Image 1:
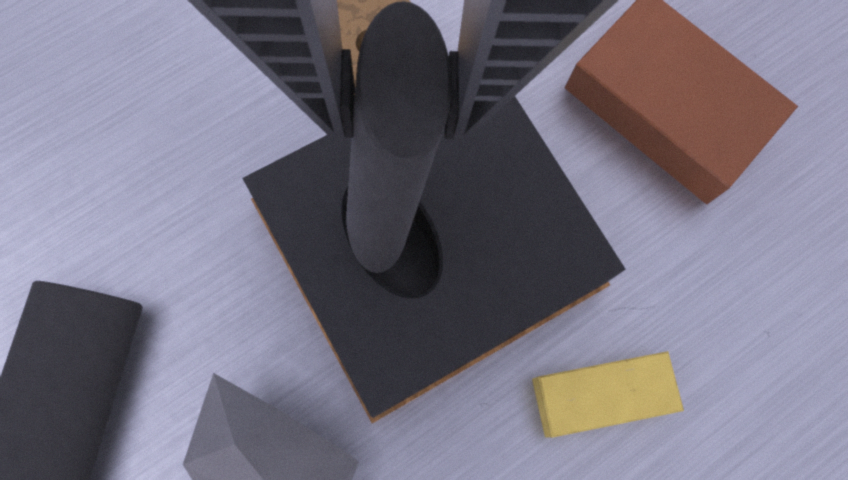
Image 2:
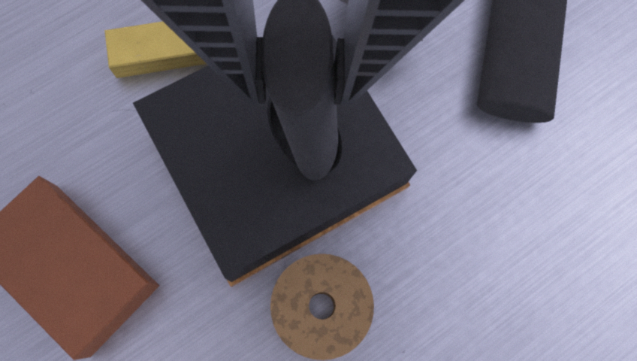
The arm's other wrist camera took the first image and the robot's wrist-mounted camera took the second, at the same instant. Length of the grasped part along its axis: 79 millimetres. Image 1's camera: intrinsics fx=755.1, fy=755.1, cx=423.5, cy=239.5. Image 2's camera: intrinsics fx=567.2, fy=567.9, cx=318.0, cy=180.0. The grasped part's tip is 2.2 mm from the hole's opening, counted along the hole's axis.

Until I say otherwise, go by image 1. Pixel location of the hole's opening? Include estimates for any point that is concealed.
[392, 234]

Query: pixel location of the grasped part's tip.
[377, 216]

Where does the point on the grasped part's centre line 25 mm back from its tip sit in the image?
[383, 184]

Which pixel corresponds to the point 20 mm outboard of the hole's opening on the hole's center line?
[391, 215]

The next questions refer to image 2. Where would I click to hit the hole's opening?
[304, 128]

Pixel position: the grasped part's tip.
[315, 138]

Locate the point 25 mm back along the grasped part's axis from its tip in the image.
[310, 118]

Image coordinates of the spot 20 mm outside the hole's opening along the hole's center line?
[305, 109]

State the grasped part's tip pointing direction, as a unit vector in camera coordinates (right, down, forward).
[0.05, 0.19, 0.98]

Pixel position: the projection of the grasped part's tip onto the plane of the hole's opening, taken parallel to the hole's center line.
[314, 139]

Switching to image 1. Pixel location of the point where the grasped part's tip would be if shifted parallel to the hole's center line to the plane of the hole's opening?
[377, 218]

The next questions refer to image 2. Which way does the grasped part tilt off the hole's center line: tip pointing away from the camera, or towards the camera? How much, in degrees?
3° away

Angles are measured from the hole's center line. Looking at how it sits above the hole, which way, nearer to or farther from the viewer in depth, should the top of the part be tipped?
Away from the viewer

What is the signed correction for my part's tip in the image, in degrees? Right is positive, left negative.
-5°

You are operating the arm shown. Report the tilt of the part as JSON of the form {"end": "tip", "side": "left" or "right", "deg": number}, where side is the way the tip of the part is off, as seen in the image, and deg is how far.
{"end": "tip", "side": "right", "deg": 5}

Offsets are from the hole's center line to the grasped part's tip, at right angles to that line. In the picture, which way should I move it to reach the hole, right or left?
left

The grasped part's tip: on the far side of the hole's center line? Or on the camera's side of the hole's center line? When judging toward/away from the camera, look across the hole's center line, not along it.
Camera's side

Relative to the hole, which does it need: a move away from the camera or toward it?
away

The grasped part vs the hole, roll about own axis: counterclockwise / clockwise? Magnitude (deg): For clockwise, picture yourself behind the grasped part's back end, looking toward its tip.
30° clockwise

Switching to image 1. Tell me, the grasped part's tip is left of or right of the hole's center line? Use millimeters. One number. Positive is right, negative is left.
-4

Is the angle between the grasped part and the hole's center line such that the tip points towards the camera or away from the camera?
Towards
